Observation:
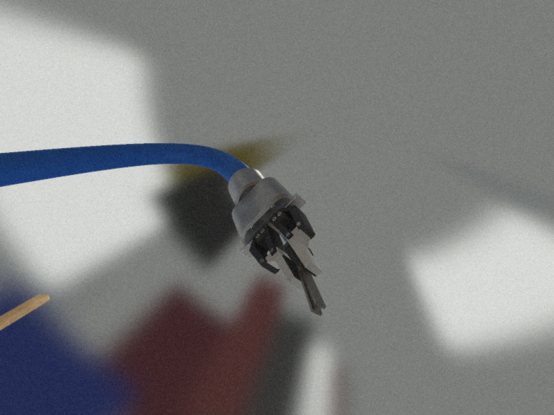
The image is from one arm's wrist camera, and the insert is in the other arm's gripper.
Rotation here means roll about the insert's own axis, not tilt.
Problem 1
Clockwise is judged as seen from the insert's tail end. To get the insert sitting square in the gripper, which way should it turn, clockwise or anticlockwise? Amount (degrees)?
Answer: anticlockwise, 17.4°
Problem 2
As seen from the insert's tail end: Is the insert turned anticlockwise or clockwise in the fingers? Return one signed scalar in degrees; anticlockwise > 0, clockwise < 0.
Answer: -17.4
